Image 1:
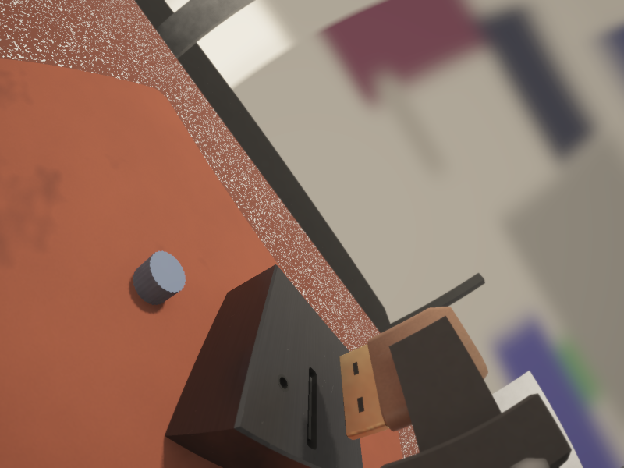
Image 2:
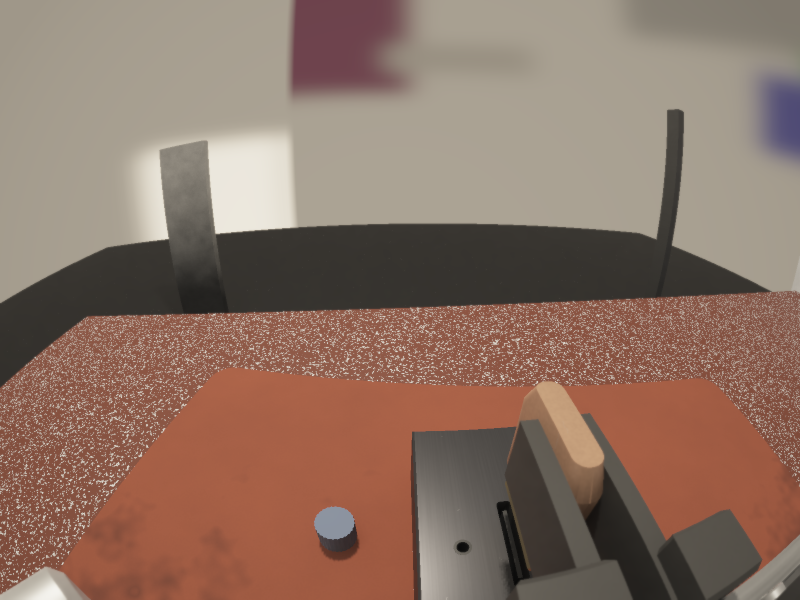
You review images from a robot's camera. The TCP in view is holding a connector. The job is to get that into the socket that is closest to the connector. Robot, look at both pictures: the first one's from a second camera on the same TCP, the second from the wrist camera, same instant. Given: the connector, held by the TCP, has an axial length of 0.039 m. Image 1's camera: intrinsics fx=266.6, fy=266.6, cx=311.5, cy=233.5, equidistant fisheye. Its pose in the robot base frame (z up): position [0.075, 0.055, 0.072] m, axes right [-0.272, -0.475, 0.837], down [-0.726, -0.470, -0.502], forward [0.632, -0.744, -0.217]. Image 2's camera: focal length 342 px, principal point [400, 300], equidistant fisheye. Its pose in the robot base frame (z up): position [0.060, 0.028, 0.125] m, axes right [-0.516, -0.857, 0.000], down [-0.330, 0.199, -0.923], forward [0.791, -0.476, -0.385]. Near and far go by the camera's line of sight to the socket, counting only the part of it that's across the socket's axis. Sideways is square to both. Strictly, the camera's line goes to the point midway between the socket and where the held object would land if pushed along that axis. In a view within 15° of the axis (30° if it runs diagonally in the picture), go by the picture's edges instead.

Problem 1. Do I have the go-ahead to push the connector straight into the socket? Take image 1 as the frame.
Yes. It's lined up and straight, so guide it straight in.
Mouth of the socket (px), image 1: [312, 405]
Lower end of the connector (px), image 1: [345, 394]
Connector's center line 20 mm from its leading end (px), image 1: [407, 369]
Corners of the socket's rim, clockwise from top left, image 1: [309, 365], [316, 372], [316, 451], [306, 446]
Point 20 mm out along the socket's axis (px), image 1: [370, 385]
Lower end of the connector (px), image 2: [523, 522]
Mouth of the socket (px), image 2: [512, 541]
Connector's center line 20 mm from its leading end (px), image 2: [543, 479]
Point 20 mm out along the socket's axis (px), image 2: [530, 506]
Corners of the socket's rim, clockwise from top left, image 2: [495, 502], [510, 500], [532, 585], [514, 588]
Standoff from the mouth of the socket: 11.9 mm
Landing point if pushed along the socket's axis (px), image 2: [513, 541]
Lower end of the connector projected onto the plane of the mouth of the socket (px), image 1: [312, 405]
